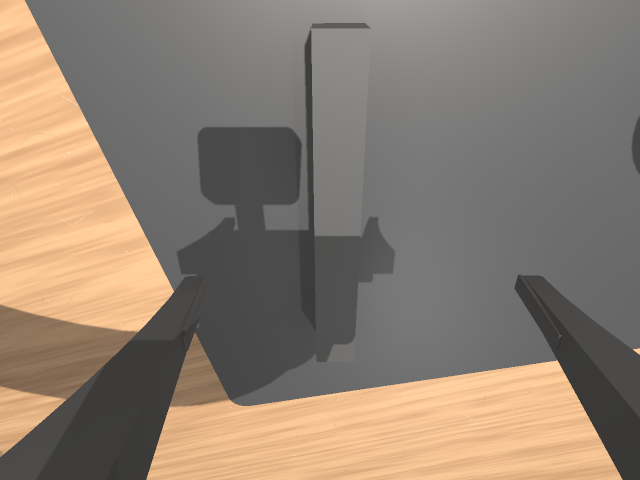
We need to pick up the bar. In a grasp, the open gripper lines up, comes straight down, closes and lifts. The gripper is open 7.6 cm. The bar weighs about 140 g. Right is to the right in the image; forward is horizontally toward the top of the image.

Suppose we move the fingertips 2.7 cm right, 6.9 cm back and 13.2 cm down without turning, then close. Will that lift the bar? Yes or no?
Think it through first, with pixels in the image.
Open fingertips: (319, 241) and (446, 241)
Their height above the table: 2.0 cm
Way in: a finger hits the bar at (318, 252).
Answer: No

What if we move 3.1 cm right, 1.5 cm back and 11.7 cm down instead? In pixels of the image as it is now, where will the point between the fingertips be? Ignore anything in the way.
(402, 164)

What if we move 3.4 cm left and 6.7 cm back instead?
(250, 443)

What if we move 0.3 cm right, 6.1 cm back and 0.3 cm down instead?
(361, 425)

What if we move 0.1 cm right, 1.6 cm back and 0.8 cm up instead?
(366, 353)

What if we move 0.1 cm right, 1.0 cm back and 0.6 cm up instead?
(368, 326)

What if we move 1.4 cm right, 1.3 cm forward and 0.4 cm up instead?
(430, 245)

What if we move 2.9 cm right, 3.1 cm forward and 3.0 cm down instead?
(463, 123)
